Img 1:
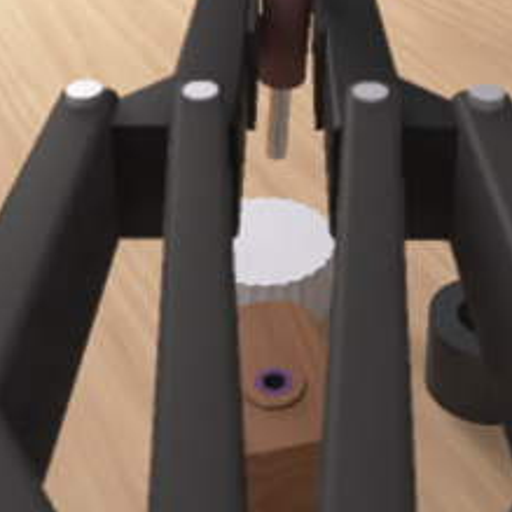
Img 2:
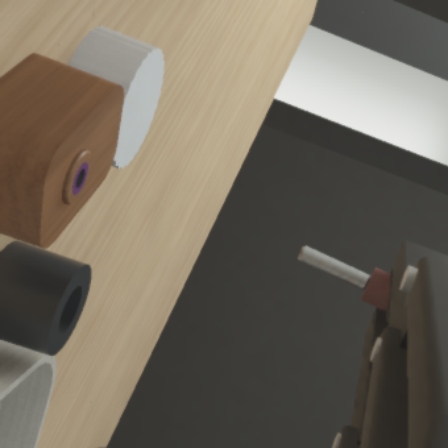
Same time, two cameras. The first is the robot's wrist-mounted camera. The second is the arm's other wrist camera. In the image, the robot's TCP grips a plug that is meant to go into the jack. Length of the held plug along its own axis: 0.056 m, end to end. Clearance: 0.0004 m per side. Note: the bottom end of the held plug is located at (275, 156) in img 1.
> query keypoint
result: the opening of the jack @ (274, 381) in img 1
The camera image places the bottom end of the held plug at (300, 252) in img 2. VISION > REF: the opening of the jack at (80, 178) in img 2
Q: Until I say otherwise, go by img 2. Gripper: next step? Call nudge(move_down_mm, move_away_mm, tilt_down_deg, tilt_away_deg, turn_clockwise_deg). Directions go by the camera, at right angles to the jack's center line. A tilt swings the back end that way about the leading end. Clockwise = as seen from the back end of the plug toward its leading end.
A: nudge(1.2, -3.1, -5, 3, 0)
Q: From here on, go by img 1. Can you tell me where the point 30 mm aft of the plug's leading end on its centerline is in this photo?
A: (285, 19)
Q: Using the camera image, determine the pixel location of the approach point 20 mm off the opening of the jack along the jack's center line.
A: (274, 303)
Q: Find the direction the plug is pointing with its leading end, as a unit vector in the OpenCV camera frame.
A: [-0.07, 0.87, 0.49]
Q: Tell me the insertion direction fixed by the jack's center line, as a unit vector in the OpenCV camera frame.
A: [-0.01, 0.91, 0.41]
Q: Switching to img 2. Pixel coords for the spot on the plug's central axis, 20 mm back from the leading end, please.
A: (375, 287)
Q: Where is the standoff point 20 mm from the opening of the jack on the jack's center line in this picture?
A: (166, 209)
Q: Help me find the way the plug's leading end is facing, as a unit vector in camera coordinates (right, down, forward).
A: [-0.90, -0.42, -0.09]
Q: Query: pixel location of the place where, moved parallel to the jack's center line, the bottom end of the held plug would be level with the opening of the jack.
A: (85, 174)
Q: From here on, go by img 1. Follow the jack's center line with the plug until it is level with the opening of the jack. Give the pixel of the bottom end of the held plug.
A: (274, 370)
